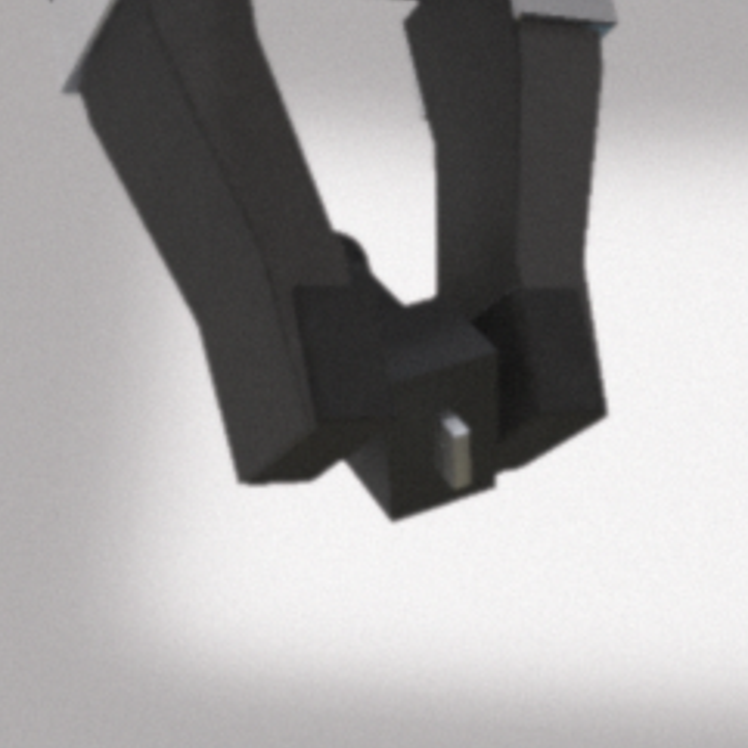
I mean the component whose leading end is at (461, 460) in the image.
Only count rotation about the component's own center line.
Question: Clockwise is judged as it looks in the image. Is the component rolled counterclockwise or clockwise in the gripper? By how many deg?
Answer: 17.3 degrees counterclockwise
